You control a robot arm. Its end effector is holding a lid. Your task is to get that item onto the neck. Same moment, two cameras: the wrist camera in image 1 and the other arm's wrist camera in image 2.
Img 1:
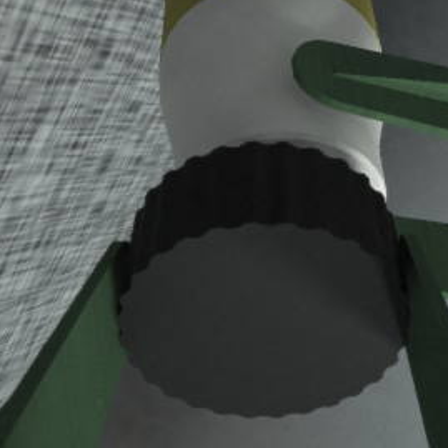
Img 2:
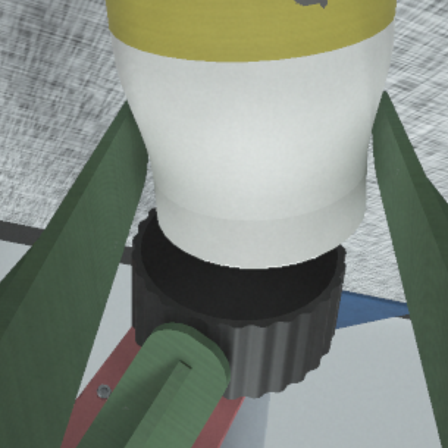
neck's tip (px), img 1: (280, 213)
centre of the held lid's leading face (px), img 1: (265, 247)
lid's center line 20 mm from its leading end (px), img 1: (265, 328)
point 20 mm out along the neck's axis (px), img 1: (285, 292)
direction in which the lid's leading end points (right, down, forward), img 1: [-0.05, -0.64, 0.77]
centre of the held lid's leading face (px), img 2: (240, 244)
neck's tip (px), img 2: (261, 204)
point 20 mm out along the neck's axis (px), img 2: (265, 279)
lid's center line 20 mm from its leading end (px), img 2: (234, 309)
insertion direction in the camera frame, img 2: [-0.04, -0.93, -0.36]
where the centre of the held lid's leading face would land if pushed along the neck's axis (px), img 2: (236, 189)
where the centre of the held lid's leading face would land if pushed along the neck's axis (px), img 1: (262, 189)
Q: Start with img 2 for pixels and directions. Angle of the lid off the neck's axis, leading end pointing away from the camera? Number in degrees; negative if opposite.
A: -5
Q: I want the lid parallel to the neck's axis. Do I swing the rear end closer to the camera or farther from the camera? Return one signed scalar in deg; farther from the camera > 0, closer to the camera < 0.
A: -5
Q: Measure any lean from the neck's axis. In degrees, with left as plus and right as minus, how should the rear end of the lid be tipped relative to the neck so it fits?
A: -7°
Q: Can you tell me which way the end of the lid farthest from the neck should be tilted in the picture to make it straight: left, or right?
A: Right
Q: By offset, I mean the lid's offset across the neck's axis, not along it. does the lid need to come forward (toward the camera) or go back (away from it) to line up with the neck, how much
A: forward, 6 mm
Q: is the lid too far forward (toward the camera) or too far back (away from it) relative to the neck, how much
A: too far back, 6 mm
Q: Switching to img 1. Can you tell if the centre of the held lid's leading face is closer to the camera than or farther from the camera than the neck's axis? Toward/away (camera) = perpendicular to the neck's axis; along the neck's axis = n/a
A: closer
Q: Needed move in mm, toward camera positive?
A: -8 mm
